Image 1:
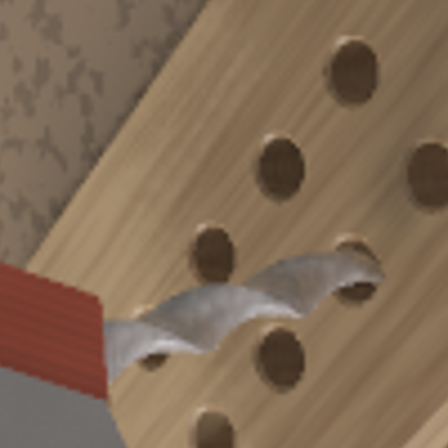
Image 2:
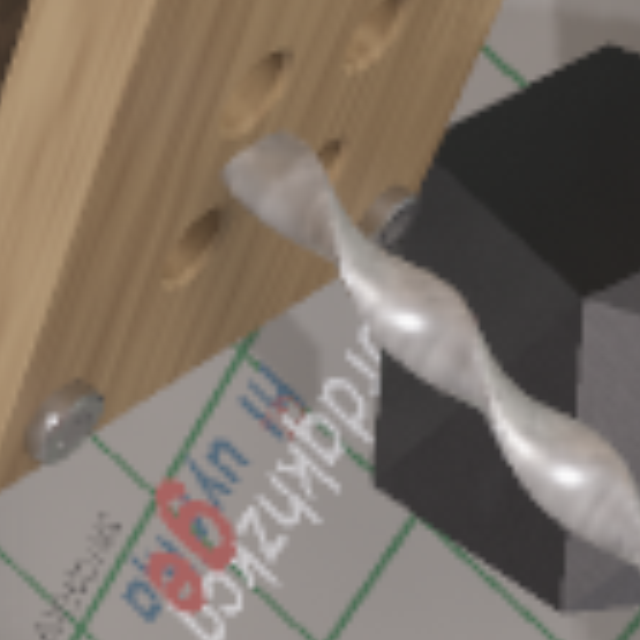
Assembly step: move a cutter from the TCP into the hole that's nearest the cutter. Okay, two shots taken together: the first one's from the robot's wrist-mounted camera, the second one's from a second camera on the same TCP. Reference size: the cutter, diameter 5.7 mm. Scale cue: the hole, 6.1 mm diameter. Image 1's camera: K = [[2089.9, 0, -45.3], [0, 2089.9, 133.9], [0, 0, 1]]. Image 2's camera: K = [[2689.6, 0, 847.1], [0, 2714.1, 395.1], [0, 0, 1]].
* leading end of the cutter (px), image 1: (360, 265)
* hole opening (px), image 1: (351, 270)
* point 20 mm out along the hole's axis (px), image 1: (202, 286)
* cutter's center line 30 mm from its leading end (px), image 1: (159, 334)
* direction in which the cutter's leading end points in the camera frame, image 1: [0.70, -0.15, 0.70]
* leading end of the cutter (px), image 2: (255, 154)
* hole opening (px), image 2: (256, 94)
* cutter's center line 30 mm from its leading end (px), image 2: (568, 467)
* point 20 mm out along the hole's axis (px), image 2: (496, 278)
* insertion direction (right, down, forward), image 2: [-0.79, -0.60, 0.13]
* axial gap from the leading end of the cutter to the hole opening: 2.2 mm
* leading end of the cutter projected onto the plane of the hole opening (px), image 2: (229, 134)
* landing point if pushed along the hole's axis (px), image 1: (375, 264)

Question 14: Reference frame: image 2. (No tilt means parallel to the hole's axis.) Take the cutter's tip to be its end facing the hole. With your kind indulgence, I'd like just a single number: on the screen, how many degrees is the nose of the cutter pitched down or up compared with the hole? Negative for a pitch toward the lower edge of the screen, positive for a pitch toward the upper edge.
+6.5°

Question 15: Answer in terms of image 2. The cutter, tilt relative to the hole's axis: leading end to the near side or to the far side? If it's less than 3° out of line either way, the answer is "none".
far side

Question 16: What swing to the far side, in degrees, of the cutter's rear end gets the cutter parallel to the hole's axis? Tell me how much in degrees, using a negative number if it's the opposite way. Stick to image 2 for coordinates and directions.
+7.4

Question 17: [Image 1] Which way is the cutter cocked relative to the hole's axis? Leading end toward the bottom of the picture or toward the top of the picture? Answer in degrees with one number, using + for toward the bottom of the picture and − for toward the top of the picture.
-7.7

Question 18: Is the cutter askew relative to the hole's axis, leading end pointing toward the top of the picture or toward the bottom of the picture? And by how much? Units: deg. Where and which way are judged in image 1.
up, 7.7°
